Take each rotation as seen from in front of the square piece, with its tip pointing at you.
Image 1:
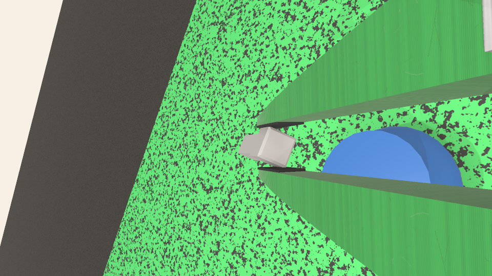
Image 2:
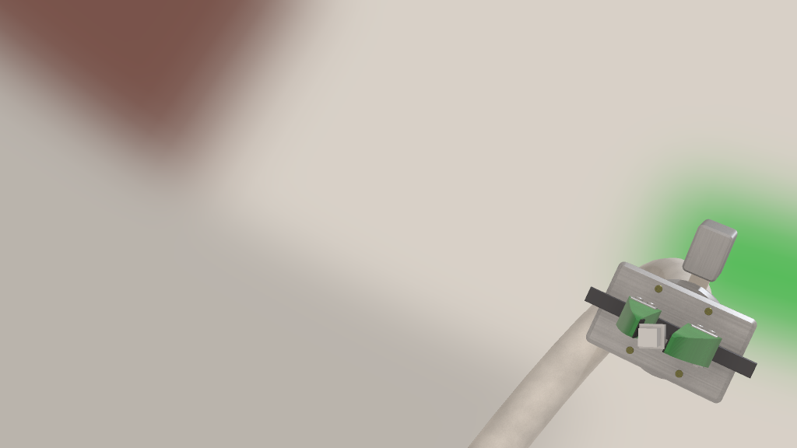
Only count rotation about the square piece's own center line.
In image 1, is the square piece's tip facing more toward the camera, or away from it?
Away
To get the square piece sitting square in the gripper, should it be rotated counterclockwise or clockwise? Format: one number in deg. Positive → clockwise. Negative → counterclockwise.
24.1
